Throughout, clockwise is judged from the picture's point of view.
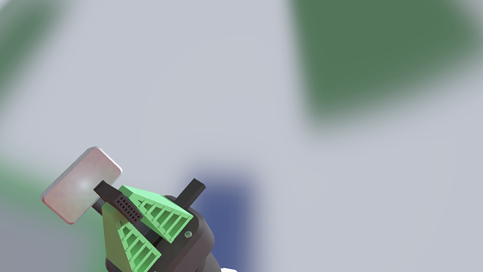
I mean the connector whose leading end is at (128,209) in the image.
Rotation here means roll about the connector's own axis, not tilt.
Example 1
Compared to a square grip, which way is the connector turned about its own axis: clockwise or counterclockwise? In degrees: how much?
1 deg clockwise
